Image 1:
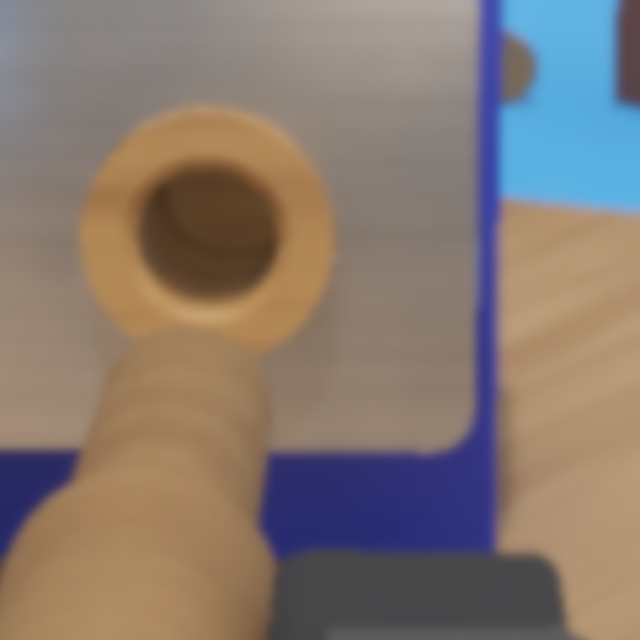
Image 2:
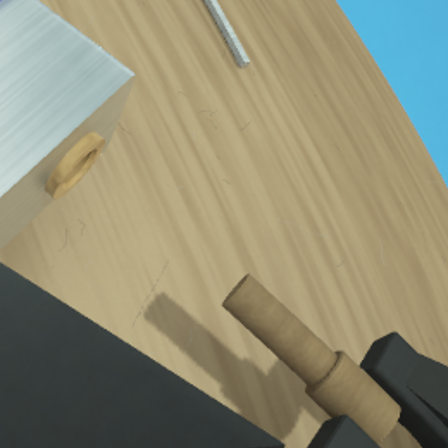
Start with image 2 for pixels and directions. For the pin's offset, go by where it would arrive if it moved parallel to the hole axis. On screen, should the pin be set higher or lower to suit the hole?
lower

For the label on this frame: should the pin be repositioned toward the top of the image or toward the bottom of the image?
Bottom

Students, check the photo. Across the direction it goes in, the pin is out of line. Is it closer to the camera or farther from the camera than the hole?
Farther

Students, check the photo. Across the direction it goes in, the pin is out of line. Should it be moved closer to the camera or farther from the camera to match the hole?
Closer

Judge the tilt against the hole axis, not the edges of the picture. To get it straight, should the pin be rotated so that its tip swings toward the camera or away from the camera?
Away from the camera

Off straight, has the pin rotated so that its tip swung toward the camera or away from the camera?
Toward the camera

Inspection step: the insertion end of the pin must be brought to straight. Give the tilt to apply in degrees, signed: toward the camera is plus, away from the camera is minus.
-3°
